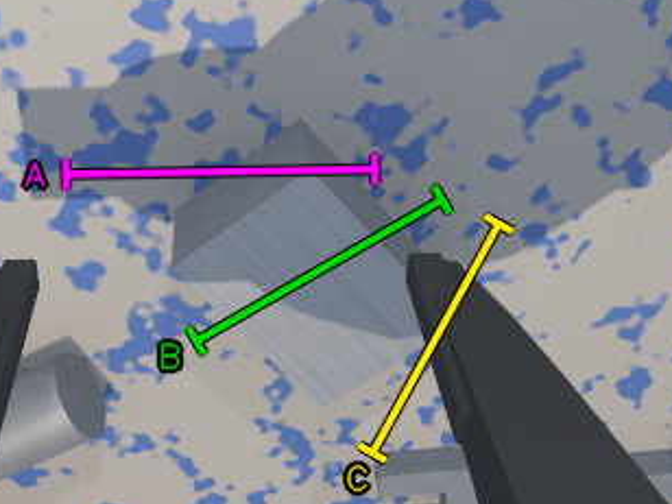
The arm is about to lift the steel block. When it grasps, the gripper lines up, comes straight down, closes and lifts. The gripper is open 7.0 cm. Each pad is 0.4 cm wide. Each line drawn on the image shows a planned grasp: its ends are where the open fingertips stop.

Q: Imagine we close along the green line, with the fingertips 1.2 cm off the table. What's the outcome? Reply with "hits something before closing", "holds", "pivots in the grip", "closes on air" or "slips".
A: holds
